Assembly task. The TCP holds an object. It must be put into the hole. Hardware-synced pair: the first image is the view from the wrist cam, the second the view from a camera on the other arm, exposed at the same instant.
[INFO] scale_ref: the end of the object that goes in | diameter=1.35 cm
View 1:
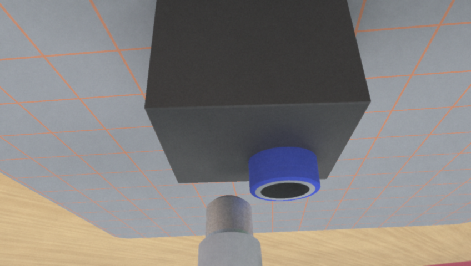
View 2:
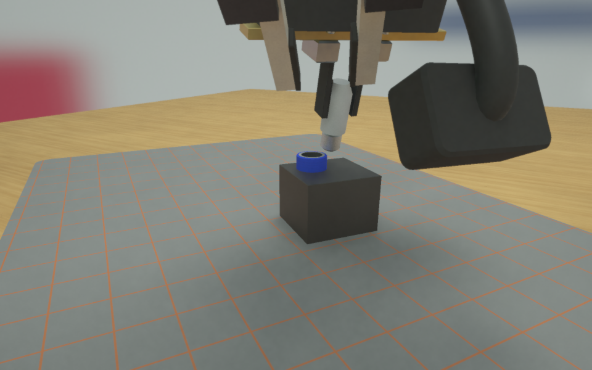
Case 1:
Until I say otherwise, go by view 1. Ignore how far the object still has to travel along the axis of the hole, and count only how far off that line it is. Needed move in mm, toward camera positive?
5.5 mm

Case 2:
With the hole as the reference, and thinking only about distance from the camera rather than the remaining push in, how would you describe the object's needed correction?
Closer to the camera

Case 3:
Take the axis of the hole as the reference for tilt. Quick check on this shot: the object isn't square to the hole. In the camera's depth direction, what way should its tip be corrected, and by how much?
Toward the camera, 16°

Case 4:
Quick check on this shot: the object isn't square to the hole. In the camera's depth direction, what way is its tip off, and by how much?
Away from the camera, 16°

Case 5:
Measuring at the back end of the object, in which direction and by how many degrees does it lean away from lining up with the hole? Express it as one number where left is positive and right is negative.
-2°

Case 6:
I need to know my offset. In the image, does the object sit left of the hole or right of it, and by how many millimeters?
Left of it, 16.7 mm
